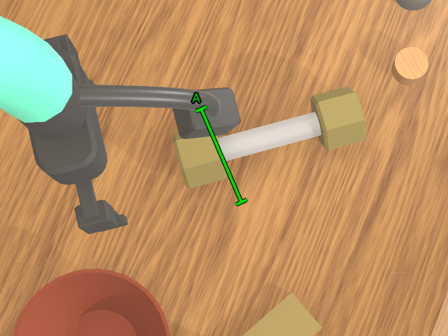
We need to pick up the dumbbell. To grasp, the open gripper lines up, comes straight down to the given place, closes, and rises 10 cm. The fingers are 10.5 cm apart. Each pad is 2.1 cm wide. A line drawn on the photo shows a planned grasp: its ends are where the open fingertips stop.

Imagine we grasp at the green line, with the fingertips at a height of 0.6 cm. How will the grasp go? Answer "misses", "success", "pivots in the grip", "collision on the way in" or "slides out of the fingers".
pivots in the grip
